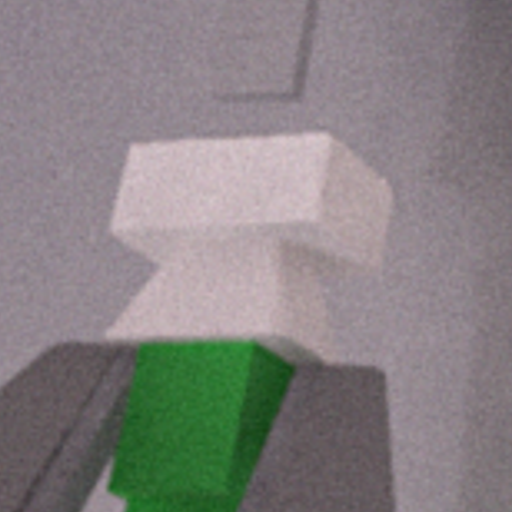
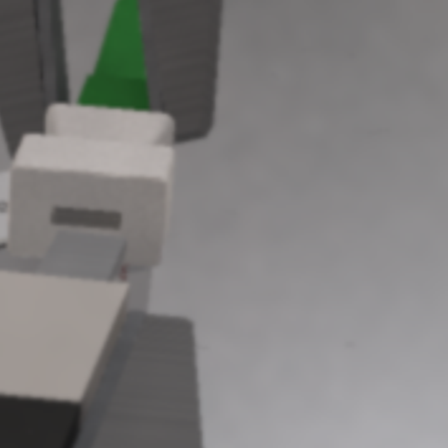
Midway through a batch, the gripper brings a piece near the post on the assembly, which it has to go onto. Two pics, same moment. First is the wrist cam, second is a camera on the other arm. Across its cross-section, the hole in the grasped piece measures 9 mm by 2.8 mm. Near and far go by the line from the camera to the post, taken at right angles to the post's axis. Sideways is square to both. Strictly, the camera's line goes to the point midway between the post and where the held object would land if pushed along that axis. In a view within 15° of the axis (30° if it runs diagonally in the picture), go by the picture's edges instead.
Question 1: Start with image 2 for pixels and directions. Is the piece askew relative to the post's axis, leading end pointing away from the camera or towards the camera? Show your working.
Leading end at (86, 218)
30 mm back along its center line: (123, 106)
If it were straight, that would be at (131, 131)
The difference has a component of 20.0 px towards the camera
At about 6.21 px/mm, that's 20.0 / 6.21 = 3.2 mm
Its rear end leans asin(3.2 / 30) = 6° that way, so its leading end points away from the camera
So: away
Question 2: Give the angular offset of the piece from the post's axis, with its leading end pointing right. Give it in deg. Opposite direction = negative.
5
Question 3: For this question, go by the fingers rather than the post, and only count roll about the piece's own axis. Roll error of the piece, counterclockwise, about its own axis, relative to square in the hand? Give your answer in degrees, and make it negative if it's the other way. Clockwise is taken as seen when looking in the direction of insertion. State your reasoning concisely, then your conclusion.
Across its leading end, its midline runs from (7, 211) to (163, 224)
Square in the fingers, that would run from (11, 234) to (160, 201)
So it's rolled about 21° counterclockwise
So: 21
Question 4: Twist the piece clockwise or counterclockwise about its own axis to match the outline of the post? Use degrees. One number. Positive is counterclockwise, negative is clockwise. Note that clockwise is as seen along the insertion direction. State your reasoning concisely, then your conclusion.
Across its leading end, its midline runs from (7, 211) to (163, 224)
Matched to the post, that would run from (7, 212) to (164, 224)
So it's rolled about 0°
So: 0
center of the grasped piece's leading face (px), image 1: (264, 166)
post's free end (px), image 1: (254, 97)
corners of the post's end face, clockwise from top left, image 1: (207, 94), (290, 93), (302, 100), (220, 101)
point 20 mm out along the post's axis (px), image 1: (214, 315)
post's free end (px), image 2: (92, 242)
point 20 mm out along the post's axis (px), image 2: (124, 177)
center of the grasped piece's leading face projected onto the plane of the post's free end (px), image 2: (74, 240)
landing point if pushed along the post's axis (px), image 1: (277, 97)
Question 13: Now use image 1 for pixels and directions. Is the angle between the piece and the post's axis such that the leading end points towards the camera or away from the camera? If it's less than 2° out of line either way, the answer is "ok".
away
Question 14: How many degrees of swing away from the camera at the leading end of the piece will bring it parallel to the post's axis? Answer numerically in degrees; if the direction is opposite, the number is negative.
-8
